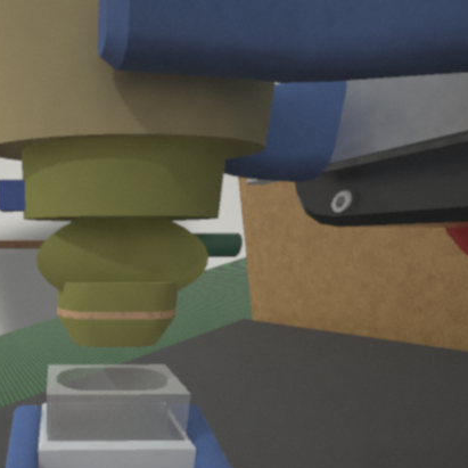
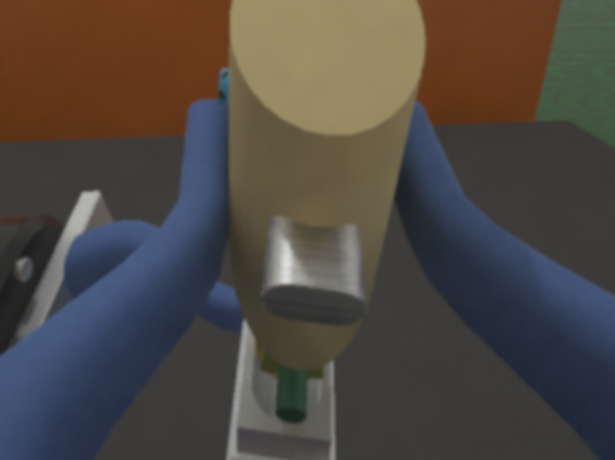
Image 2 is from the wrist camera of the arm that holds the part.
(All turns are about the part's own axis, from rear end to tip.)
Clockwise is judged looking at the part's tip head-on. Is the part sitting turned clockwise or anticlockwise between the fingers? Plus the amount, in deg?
anticlockwise, 7.8°
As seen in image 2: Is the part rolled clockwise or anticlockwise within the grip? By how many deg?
clockwise, 7.8°
